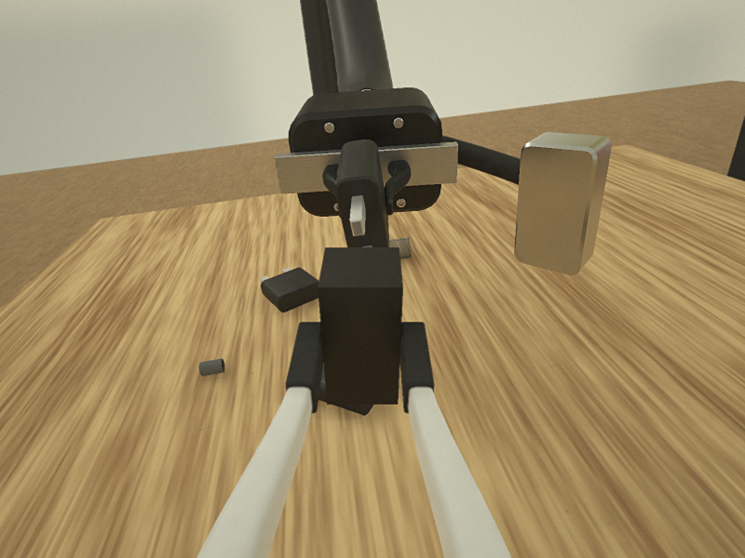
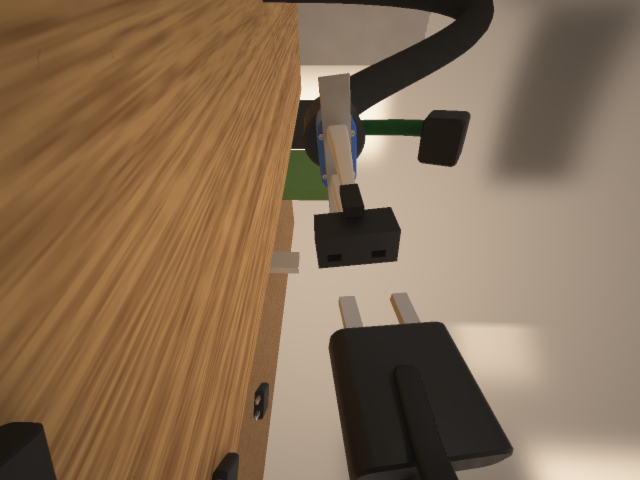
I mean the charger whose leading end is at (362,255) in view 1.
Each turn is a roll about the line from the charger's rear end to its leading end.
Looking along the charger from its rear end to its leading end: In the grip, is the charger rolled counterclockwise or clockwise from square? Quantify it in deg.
5° clockwise
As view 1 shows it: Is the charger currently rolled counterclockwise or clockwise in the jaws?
counterclockwise
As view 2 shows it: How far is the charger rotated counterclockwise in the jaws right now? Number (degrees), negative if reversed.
-5
